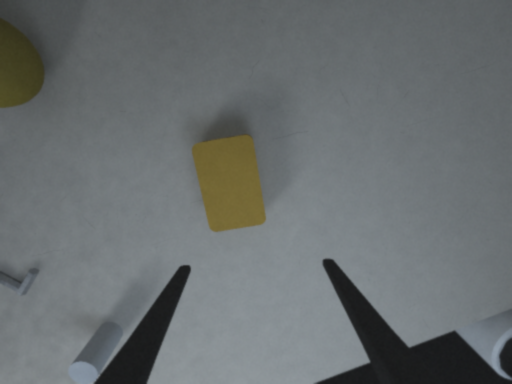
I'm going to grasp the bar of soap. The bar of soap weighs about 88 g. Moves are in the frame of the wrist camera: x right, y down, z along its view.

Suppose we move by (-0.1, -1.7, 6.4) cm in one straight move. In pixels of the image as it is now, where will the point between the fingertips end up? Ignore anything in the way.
(255, 224)

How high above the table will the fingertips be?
4.0 cm

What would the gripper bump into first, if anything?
Nothing
